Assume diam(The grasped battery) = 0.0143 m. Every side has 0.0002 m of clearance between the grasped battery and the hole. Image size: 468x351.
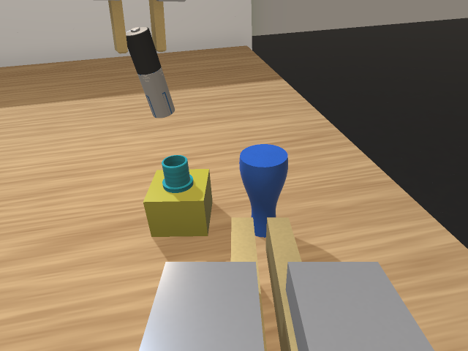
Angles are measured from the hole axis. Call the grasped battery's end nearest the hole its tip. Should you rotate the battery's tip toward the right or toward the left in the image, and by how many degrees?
Toward the left, 8.7°
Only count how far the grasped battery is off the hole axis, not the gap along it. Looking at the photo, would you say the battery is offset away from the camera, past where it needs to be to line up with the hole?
Yes
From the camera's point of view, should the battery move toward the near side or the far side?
Toward the near side.
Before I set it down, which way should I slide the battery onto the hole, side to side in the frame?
Right
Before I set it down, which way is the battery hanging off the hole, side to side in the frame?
Left
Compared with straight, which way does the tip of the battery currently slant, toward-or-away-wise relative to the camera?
Away from the camera
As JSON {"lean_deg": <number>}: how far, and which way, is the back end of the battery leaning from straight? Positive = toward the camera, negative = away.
{"lean_deg": 5.2}
